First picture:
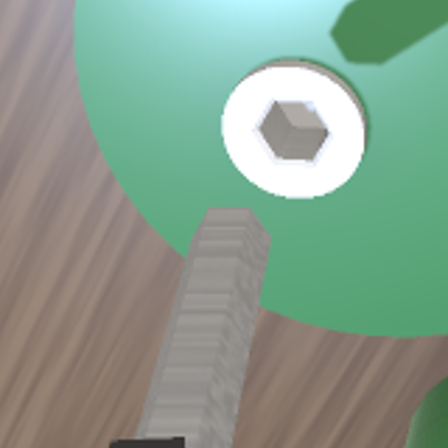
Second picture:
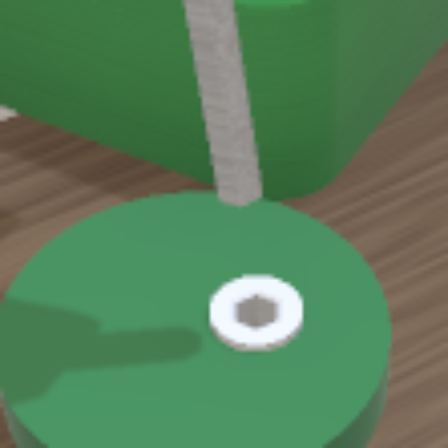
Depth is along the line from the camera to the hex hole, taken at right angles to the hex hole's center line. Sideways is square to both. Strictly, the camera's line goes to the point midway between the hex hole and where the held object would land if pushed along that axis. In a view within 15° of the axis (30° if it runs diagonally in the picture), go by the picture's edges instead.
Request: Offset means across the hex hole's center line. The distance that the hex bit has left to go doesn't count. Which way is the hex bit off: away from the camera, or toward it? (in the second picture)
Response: toward

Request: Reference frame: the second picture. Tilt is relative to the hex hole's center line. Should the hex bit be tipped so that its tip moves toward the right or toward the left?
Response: Its tip should move toward the left.

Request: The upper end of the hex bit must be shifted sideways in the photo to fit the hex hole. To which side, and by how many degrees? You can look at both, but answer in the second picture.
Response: Right, 6°

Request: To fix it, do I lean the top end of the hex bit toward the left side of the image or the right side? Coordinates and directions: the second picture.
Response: Right side

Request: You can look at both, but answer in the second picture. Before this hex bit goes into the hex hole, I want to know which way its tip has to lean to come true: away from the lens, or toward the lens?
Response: Away from the lens

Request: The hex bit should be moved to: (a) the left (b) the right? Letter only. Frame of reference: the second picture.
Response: b
